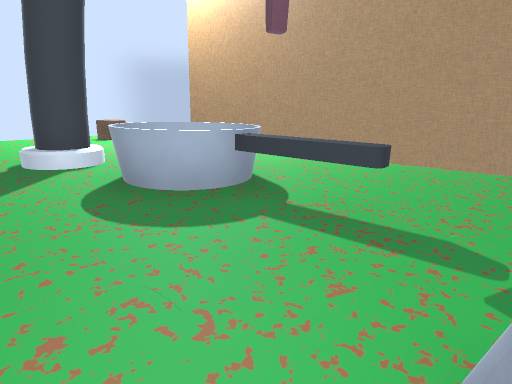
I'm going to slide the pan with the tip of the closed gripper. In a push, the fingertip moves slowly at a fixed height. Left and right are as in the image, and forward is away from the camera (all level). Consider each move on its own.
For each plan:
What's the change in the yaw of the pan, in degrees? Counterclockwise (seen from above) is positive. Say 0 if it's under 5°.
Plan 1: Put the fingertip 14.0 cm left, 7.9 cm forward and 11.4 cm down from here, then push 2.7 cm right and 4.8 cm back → 0
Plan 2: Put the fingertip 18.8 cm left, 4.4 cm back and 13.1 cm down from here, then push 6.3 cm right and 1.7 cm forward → 0
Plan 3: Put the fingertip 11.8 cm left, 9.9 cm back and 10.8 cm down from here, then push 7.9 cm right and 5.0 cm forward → 36
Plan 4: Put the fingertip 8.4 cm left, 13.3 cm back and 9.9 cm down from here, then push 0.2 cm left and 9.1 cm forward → 0
